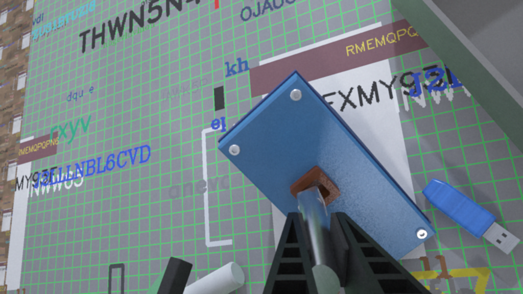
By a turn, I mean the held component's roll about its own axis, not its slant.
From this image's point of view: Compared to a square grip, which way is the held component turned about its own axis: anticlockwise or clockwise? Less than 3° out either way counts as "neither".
anticlockwise
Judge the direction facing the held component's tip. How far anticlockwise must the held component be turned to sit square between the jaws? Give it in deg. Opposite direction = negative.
27
